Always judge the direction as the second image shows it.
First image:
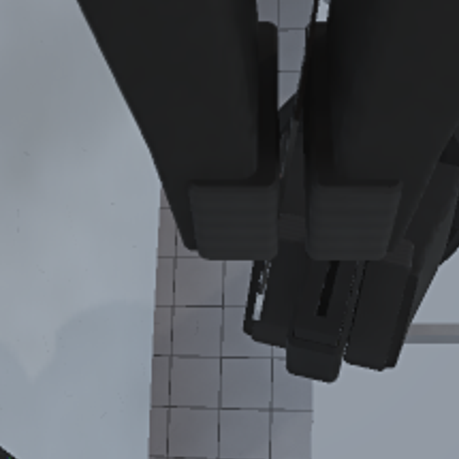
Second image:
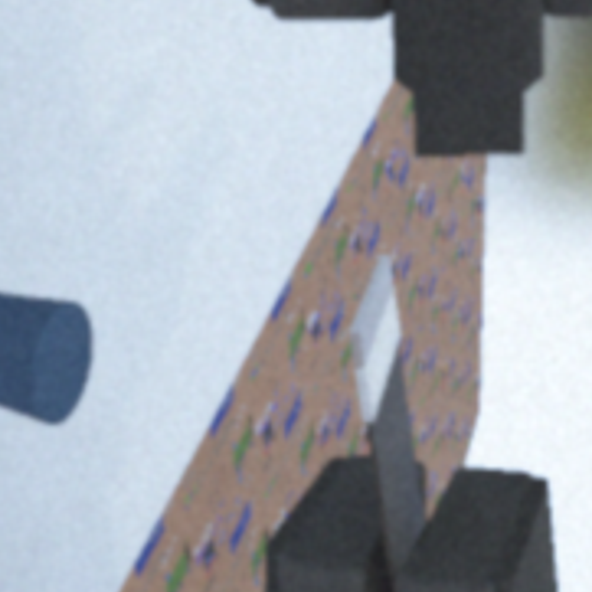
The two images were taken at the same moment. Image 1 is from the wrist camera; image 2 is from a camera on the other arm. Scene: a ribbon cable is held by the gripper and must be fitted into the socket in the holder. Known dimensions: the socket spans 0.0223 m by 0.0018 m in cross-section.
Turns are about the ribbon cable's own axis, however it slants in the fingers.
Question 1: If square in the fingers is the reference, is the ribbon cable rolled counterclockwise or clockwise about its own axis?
counterclockwise
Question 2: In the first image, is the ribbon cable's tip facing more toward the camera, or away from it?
away
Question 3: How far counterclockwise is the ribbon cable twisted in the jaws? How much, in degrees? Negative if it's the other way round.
9
